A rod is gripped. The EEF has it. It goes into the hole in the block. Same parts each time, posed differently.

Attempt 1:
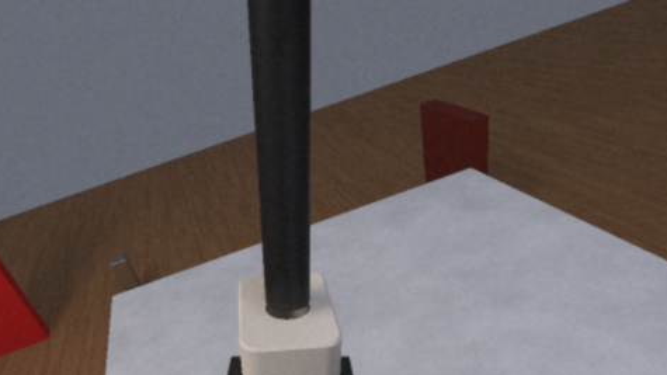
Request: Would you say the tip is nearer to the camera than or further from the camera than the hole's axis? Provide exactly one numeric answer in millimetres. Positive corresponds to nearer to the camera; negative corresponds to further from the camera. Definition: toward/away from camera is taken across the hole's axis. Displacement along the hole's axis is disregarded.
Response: 0.0
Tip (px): (287, 299)
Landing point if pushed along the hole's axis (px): (287, 307)

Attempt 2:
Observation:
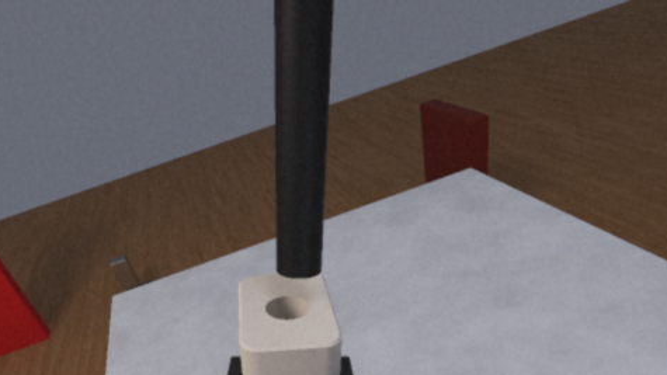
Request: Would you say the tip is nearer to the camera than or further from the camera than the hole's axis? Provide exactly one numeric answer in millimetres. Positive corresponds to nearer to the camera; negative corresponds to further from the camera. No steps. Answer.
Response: -2.5
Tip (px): (298, 270)
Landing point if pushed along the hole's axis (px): (299, 301)

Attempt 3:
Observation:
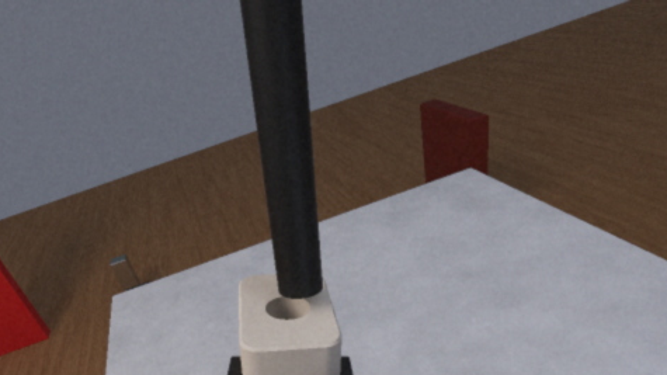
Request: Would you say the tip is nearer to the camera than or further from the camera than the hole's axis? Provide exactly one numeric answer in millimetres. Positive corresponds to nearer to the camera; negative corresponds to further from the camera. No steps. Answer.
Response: -1.1
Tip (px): (300, 288)
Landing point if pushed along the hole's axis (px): (300, 304)

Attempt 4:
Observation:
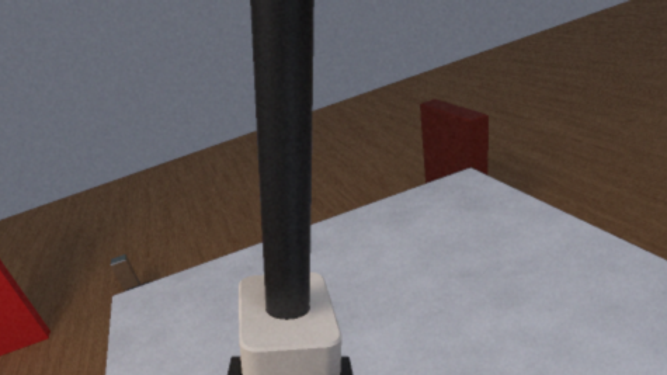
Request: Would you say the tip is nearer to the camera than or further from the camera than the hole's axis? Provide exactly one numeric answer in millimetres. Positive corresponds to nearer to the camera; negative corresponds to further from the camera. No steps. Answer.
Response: 0.0
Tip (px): (287, 306)
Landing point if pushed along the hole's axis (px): (287, 307)

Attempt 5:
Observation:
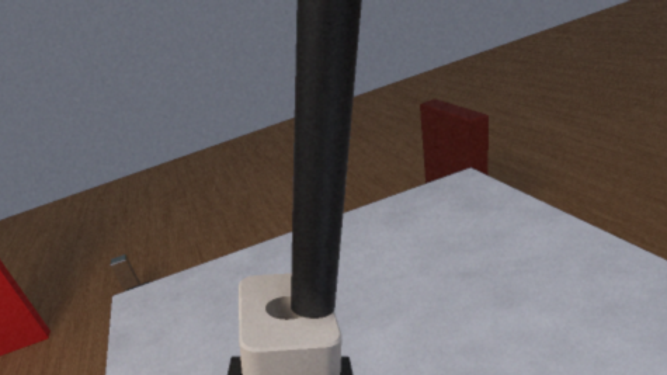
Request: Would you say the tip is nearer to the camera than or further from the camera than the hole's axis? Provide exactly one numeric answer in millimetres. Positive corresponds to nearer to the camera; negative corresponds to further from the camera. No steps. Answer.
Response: 0.7
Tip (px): (312, 306)
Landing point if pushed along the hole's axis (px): (312, 308)

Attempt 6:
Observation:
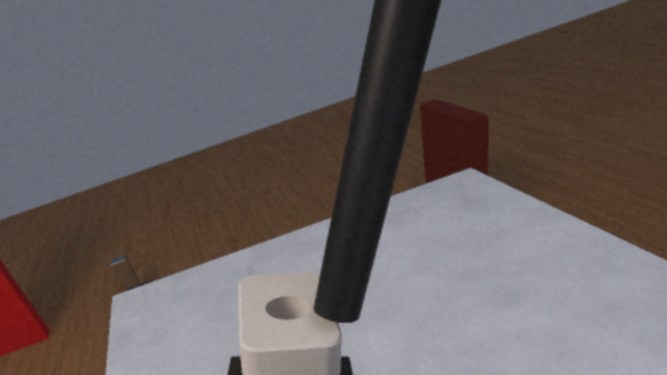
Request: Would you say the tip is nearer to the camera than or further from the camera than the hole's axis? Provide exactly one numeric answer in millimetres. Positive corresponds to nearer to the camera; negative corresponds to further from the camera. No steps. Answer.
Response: 5.8
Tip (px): (336, 311)
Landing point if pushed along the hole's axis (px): (336, 322)

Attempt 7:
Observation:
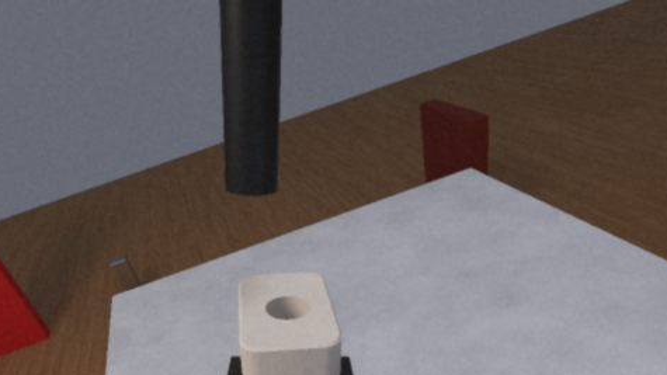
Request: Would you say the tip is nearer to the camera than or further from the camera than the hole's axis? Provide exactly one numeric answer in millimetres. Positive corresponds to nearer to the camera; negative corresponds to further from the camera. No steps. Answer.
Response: 1.0
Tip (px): (251, 189)
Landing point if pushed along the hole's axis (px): (260, 311)

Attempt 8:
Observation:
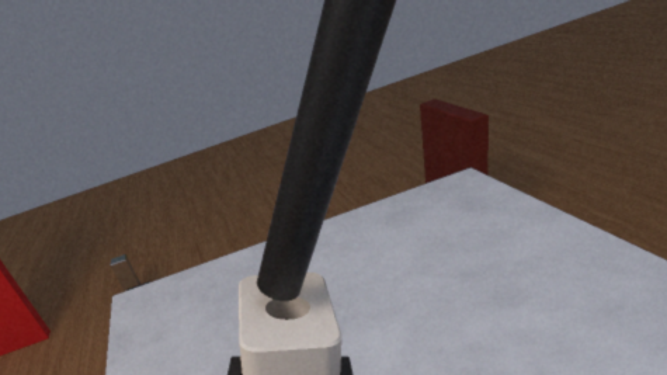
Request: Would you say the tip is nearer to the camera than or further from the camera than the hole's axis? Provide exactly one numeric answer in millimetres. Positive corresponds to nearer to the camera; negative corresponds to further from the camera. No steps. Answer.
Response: -1.0
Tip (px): (278, 286)
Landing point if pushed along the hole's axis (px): (279, 305)
